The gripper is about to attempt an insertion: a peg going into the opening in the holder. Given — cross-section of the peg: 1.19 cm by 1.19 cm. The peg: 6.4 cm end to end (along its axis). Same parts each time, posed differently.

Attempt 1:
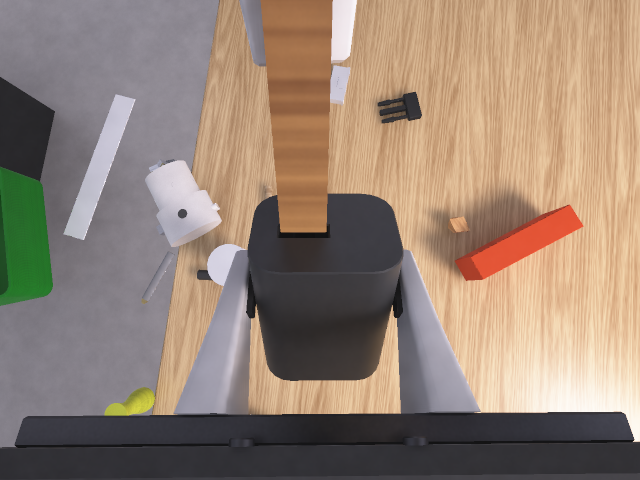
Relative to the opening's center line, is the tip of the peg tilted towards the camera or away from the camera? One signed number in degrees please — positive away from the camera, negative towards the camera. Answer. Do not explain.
0

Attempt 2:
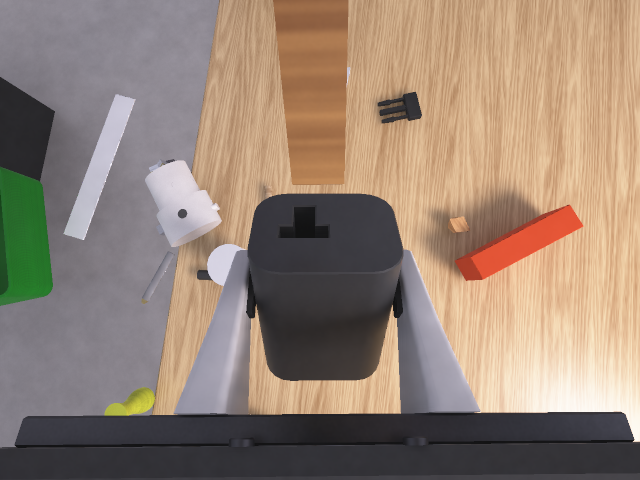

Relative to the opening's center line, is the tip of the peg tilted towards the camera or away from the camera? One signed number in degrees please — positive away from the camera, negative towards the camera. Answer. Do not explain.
+3

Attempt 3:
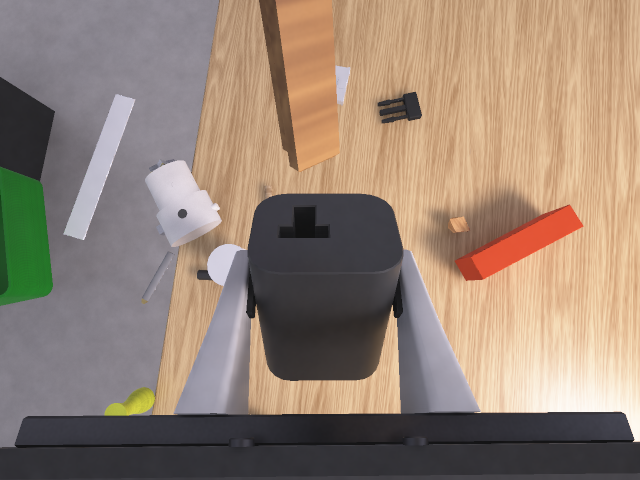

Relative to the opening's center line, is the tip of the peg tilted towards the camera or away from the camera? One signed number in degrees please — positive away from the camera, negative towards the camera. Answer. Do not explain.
-3

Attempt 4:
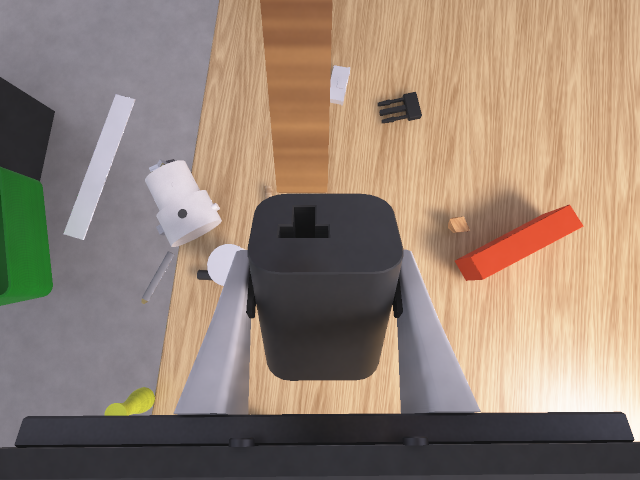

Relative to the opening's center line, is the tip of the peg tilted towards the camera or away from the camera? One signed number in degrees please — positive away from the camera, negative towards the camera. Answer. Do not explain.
0

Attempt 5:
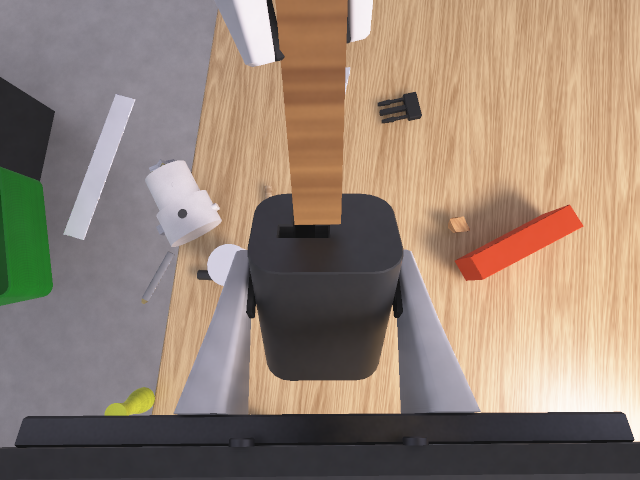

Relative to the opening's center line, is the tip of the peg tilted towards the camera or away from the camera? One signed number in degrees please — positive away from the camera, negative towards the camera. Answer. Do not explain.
+1

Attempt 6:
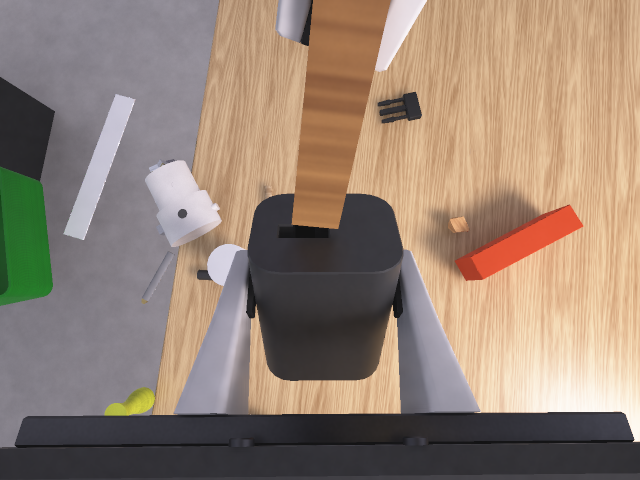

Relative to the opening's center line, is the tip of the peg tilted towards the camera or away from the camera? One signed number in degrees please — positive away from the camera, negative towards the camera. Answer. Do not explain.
+5
